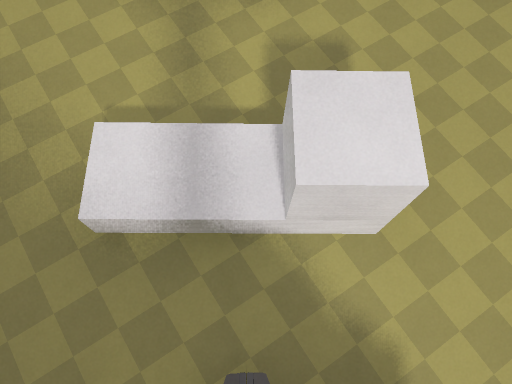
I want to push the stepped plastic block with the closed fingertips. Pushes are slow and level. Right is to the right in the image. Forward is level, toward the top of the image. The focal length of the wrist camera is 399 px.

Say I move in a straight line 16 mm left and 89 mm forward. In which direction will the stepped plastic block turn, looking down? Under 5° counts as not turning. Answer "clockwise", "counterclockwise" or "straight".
clockwise
